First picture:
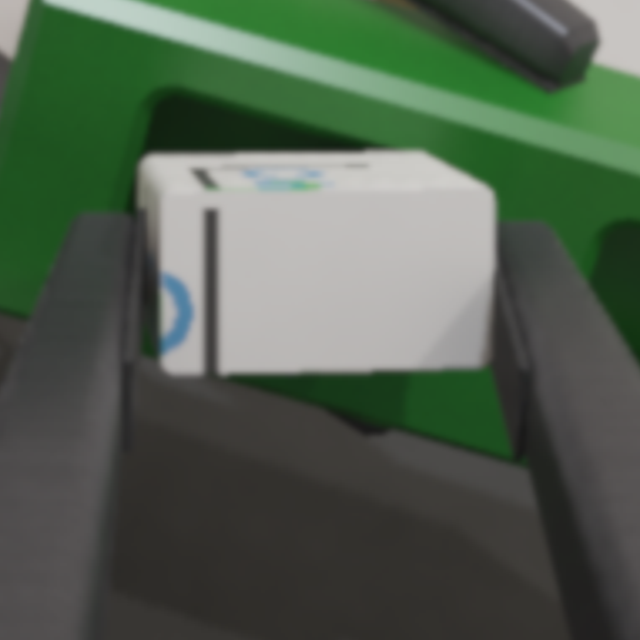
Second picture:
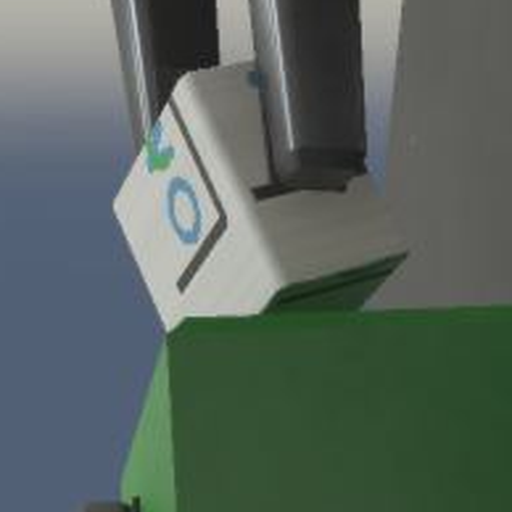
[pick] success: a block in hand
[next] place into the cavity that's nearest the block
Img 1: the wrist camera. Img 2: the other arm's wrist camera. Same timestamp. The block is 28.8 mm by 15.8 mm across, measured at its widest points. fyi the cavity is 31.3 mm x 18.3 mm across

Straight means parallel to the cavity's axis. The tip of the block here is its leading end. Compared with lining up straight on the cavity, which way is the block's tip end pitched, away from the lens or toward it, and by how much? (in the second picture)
Toward the lens, 4°
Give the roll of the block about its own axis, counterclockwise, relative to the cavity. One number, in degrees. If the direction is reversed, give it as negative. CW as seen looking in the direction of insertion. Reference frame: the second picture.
15
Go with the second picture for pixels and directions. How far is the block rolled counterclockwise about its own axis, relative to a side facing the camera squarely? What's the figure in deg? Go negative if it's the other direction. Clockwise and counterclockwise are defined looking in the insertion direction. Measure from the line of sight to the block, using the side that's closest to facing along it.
29
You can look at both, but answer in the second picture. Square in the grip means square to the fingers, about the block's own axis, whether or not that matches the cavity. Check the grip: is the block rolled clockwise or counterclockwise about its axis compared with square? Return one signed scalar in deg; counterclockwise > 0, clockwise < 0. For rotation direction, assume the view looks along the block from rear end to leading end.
1
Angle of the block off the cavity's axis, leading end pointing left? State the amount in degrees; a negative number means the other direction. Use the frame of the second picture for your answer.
-20
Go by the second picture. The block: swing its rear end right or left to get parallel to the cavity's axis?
Right
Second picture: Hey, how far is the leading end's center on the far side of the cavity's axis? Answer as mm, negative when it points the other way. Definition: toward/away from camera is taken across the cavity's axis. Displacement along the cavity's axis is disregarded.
0
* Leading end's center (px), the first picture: [286, 234]
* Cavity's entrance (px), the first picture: [283, 218]
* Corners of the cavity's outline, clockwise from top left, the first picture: [156, 93], [461, 182], [406, 340], [111, 253]
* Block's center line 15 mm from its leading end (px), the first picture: [310, 260]
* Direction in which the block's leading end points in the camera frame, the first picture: [-0.10, -0.01, 1.00]
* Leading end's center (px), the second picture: [297, 328]
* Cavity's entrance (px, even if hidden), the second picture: [307, 372]
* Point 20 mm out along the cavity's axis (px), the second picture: [294, 191]
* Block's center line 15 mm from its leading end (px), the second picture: [241, 208]
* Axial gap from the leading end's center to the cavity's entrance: 5 mm
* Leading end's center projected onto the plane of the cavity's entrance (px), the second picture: [300, 374]
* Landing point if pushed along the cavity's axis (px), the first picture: [289, 213]
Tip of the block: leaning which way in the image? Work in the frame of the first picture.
Left
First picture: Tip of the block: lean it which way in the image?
Right
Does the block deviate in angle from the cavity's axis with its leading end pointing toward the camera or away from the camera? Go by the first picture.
Away
